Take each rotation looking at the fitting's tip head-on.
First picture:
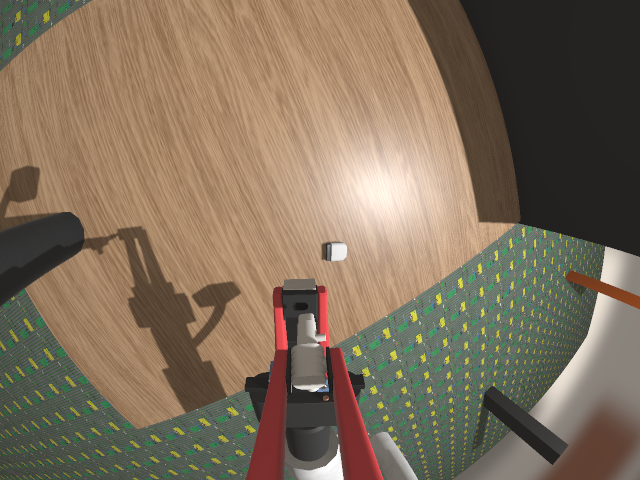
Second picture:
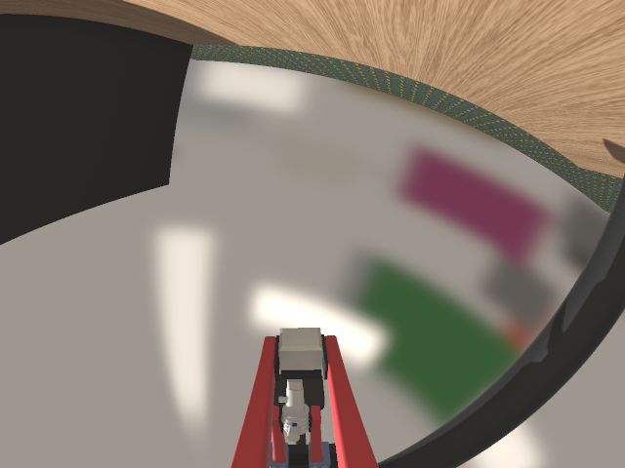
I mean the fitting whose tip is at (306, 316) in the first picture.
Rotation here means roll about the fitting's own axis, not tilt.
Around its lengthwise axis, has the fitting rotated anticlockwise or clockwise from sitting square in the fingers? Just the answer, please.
clockwise

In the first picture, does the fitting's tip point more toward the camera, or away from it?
away
